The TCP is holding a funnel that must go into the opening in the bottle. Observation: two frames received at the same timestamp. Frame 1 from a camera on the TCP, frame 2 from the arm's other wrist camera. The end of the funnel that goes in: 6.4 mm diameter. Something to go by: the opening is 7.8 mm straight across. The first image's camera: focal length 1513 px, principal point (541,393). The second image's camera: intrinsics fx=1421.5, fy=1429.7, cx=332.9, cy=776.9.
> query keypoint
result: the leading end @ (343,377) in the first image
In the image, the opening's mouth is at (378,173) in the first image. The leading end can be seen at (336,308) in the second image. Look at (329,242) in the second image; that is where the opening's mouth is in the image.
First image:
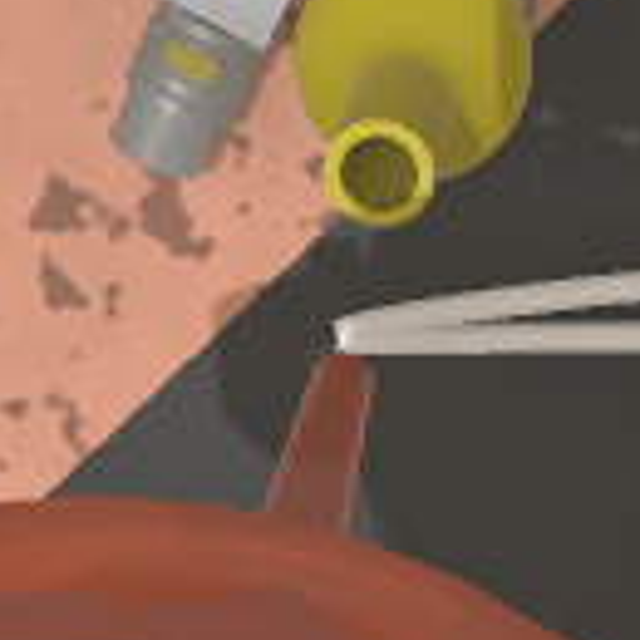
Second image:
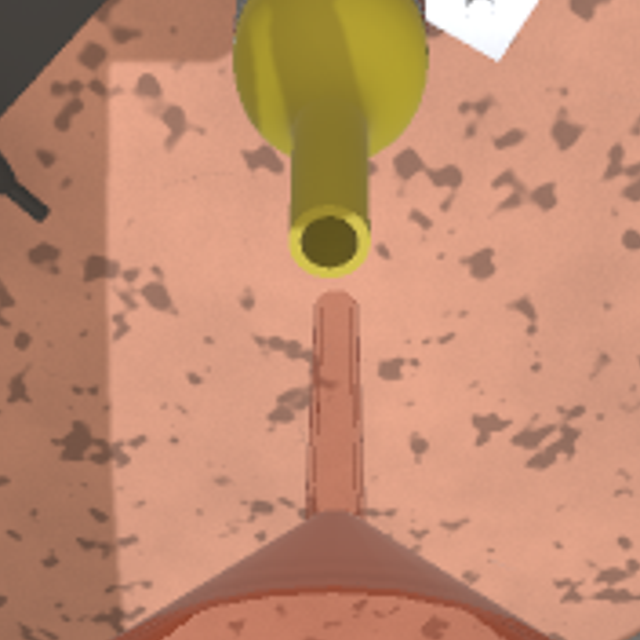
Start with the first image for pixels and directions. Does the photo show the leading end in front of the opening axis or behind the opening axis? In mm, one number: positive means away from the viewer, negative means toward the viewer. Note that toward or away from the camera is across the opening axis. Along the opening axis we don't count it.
9
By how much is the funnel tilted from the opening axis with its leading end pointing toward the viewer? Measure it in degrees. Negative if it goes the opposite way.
0
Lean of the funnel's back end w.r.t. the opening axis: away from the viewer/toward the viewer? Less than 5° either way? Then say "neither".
neither
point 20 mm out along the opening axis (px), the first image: (357,244)
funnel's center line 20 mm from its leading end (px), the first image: (312,492)
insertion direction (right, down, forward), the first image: [0.00, -0.44, 0.90]
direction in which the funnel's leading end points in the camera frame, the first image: [0.00, -0.43, 0.90]
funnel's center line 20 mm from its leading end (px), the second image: (335,424)
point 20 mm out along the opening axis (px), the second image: (328,337)
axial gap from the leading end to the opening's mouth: 27 mm
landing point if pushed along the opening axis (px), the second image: (336,177)
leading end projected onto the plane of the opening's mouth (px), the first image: (374,263)
